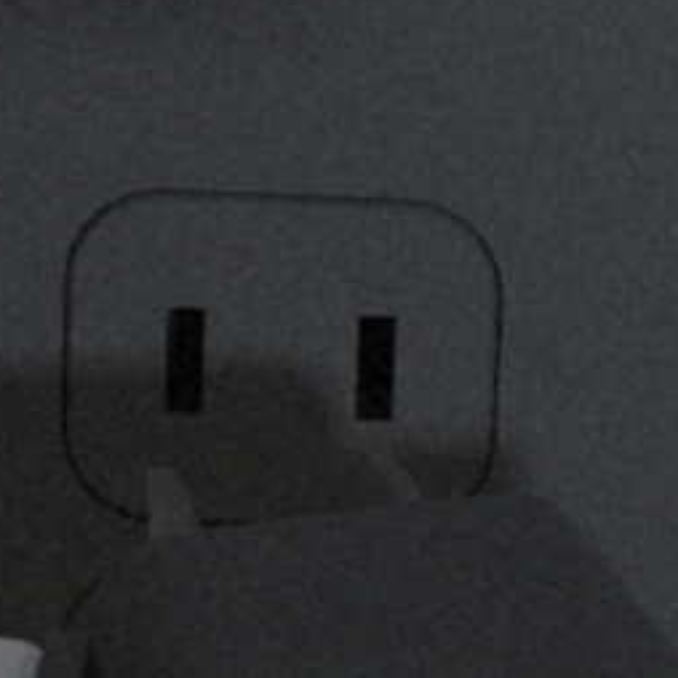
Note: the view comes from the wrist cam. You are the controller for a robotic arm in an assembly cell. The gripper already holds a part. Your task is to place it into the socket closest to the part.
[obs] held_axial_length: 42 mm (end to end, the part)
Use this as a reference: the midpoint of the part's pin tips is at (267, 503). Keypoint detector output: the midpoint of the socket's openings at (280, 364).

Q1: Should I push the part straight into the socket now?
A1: Not yet. Tilt the part's tail end 17° left, pivoting on its leading end. Turn it 2° clockwise, as seen from its tail end. Move the part 0.6 mm left and 2.1 mm towards the camera. Then push it straight in.
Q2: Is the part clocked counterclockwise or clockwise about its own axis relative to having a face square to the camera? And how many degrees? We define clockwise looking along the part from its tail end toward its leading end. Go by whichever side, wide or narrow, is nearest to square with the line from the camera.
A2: clockwise, 25°
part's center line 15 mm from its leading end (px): (331, 626)
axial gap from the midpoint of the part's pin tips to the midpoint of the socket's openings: 17.6 mm
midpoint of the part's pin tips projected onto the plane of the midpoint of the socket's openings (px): (284, 395)
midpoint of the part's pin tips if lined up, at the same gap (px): (263, 468)
